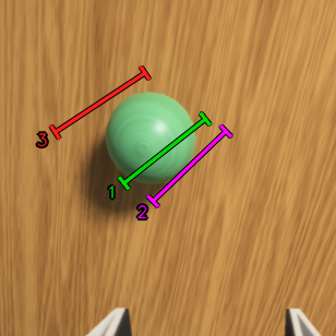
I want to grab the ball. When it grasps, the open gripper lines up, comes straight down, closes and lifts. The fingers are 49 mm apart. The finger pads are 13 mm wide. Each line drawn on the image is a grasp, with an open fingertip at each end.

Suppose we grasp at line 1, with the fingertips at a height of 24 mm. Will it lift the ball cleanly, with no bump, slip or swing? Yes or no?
Yes
